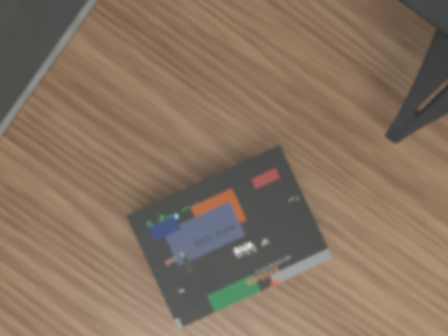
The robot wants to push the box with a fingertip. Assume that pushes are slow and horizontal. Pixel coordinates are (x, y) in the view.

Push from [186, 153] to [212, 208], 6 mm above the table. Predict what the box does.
It slides along with almost no turn.
